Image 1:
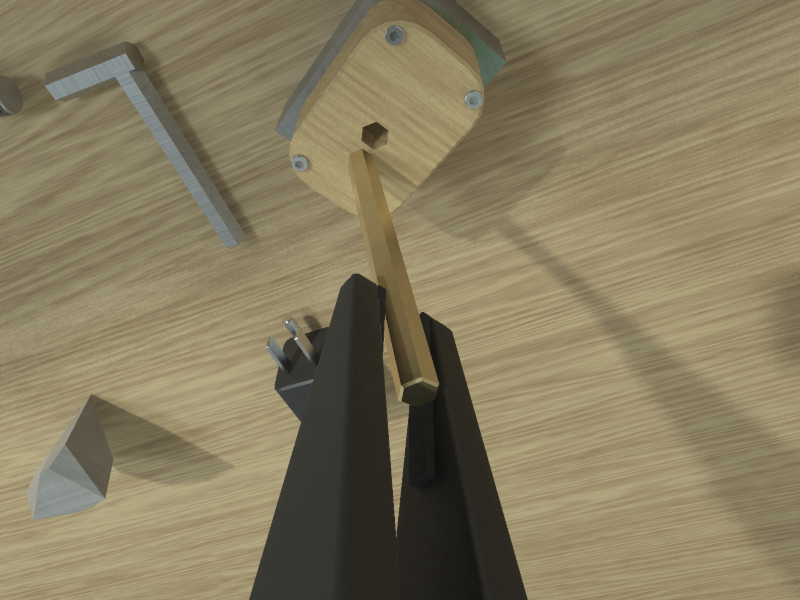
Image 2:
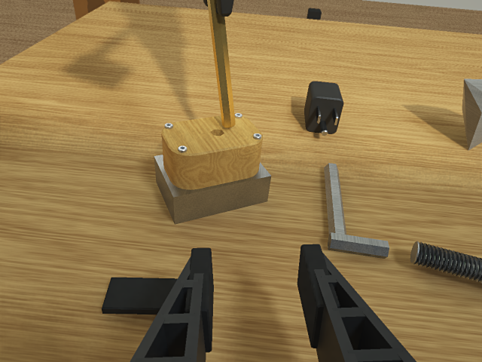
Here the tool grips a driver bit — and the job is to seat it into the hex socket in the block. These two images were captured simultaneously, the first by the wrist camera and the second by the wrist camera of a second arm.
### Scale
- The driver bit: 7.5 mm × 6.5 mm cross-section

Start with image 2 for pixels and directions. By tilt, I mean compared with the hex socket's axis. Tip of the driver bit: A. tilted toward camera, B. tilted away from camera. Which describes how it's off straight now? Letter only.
A

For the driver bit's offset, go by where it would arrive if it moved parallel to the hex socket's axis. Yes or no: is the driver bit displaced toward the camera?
No

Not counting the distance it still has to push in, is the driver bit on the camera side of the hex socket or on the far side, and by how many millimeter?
On the far side, 3.1 mm.

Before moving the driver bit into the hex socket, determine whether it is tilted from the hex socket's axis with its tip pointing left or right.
Right

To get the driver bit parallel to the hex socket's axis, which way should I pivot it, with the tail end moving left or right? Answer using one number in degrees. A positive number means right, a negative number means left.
+9.0

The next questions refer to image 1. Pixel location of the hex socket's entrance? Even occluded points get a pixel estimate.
(374, 135)

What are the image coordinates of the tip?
(360, 160)

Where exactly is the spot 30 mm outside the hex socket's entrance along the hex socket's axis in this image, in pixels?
(369, 194)

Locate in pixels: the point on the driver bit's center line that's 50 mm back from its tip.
(388, 274)

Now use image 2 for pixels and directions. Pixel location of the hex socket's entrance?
(217, 132)

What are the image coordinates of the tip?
(228, 125)

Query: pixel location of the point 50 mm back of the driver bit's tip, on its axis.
(218, 30)

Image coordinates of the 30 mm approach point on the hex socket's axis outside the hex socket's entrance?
(219, 80)

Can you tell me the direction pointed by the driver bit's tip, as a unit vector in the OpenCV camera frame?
[0.09, 0.85, 0.52]

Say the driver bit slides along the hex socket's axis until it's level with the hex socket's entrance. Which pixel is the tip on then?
(228, 130)

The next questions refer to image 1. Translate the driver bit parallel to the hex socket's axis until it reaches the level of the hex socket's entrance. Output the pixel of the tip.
(361, 155)

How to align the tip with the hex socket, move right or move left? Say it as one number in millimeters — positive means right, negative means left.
+3.1
